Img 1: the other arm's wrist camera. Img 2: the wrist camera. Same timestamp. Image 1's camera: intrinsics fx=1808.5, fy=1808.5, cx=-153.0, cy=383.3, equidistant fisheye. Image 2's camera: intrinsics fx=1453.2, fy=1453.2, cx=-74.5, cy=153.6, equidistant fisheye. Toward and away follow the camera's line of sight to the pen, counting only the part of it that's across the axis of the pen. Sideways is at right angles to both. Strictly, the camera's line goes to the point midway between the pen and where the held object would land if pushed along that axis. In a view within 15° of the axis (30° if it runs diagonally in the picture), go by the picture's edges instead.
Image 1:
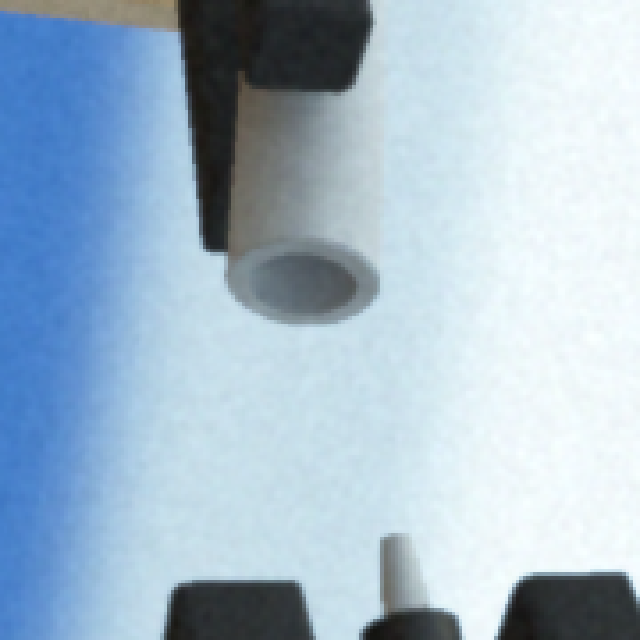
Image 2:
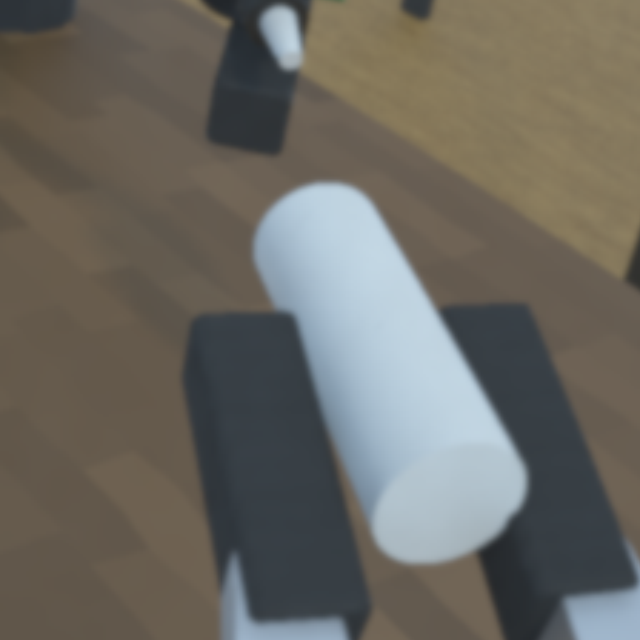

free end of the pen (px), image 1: [395, 540]
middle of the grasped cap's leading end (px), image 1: [302, 285]
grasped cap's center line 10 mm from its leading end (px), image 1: [308, 177]
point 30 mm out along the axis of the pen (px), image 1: [332, 187]
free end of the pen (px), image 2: [291, 60]
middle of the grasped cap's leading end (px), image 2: [315, 238]
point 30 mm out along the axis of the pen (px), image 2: [362, 275]
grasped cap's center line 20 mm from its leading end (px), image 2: [387, 377]
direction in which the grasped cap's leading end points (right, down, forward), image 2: [-0.07, -0.50, 0.87]
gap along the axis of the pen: 22 mm
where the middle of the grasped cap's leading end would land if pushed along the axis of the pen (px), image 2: [268, 85]
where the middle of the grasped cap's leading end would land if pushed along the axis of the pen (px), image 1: [345, 553]

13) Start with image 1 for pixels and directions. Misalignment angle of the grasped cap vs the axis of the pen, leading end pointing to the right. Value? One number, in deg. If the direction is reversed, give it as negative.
-11.0

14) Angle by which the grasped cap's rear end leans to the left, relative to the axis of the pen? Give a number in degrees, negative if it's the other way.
-11.0

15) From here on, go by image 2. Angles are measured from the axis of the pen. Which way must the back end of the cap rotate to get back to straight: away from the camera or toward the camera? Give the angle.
Away from the camera, 8.5°

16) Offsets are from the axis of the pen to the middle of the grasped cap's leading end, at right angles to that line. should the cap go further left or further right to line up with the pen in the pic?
further right

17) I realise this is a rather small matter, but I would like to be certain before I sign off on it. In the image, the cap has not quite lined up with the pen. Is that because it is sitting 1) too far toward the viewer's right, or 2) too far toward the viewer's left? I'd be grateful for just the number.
2
